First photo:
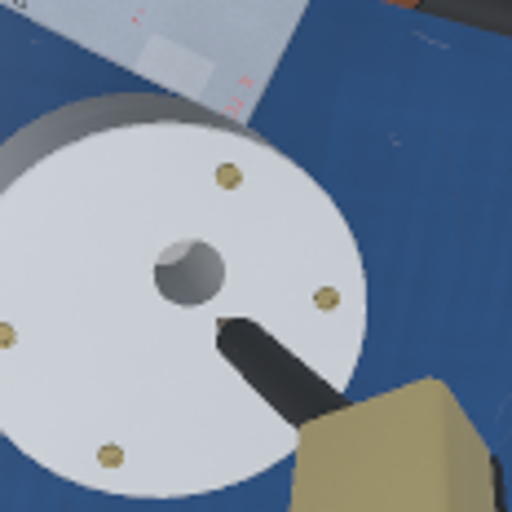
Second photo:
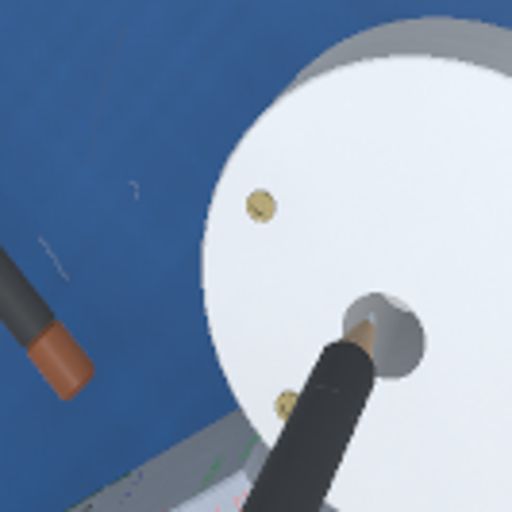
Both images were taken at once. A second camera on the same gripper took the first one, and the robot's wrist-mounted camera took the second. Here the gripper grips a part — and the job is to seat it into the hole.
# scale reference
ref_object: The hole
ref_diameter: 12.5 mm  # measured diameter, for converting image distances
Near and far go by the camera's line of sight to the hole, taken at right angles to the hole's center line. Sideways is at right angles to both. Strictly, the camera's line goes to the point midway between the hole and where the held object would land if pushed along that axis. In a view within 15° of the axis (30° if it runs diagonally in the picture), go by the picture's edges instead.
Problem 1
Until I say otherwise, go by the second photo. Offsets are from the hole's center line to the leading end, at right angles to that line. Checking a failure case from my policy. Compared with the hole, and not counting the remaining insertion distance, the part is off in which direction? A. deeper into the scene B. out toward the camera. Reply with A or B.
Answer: B

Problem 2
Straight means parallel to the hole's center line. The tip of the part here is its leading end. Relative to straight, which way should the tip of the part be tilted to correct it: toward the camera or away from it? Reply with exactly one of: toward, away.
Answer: away

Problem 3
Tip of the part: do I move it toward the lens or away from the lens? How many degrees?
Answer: Away from the lens, 6°

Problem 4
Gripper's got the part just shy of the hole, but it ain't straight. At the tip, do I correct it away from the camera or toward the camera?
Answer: Away
